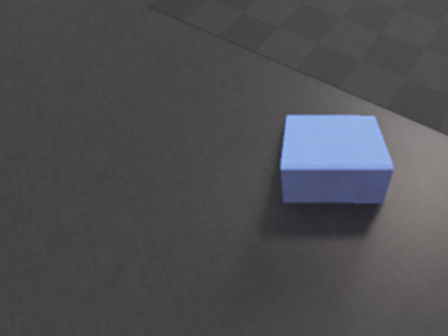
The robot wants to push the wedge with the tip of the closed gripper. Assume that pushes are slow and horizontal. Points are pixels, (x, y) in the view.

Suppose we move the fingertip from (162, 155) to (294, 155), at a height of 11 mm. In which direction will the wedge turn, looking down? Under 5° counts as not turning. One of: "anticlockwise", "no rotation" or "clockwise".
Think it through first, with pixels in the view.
In the view, it goes mostly right.
The center of mass is at (333, 157).
The push's line passes through the center of mass.
Pushing right, through the center of mass, slides it with almost no turn.
Answer: no rotation
